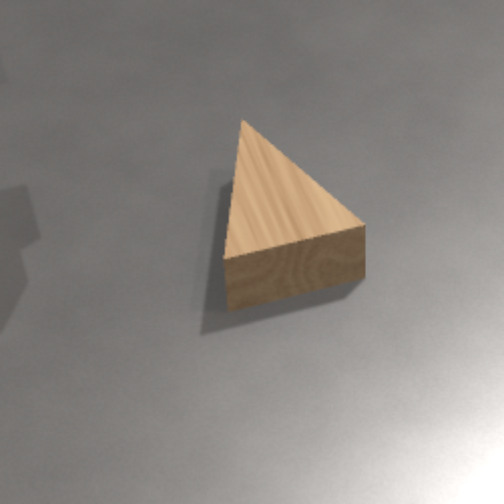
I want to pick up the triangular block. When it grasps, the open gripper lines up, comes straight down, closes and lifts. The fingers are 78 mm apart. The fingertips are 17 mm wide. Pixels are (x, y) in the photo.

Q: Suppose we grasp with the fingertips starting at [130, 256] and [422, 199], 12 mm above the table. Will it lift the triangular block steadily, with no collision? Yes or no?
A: Yes
